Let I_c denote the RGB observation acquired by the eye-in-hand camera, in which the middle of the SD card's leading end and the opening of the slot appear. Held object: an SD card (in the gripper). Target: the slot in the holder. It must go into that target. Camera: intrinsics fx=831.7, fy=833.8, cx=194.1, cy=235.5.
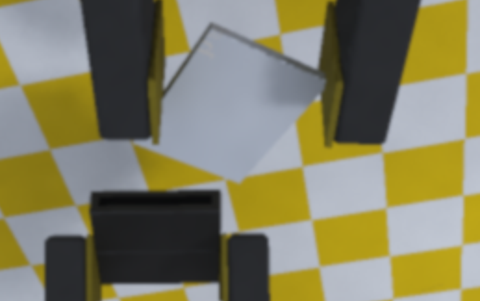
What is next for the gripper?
Swing the SD card's back end 27.6 deg left and 2.9 deg to the far side, pivoting on its leading end. Turn it 2.9 deg counterclockwise, as seen from its back end. Shift the SD card 6.8 mm left and 1.9 mm to the far side. Then slide it straight in.
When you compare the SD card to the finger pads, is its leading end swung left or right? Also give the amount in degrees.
Left, 28.3 deg
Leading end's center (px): [187, 160]
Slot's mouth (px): [155, 200]
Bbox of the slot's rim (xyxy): [98, 195, 212, 205]
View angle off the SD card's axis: 47.6 deg
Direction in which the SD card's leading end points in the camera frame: [-0.47, 0.51, 0.72]
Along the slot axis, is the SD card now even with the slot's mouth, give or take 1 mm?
No
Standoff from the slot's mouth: 14.5 mm
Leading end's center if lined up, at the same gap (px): [152, 154]
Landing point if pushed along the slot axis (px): [187, 206]
